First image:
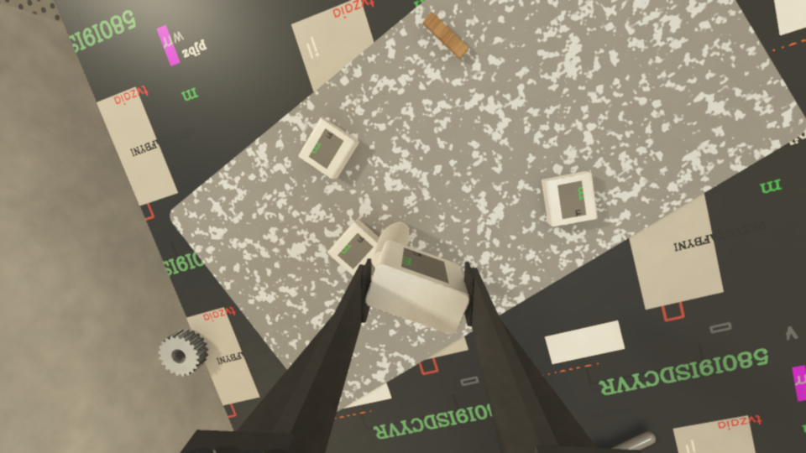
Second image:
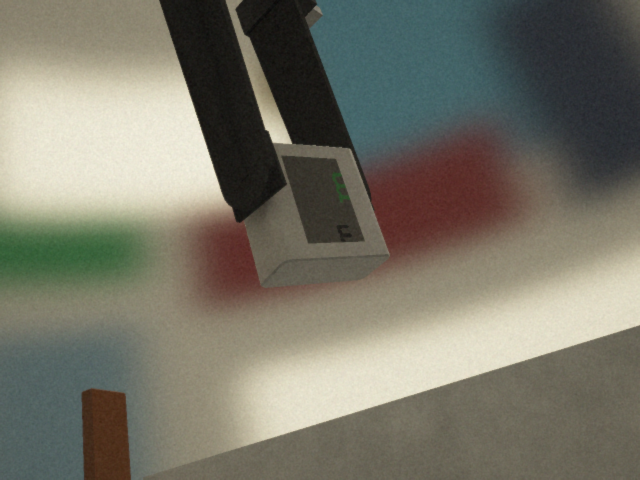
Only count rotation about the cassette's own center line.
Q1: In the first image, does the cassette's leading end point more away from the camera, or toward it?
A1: away

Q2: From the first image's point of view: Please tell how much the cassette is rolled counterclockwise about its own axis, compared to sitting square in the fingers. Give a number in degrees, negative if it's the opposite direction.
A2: -19
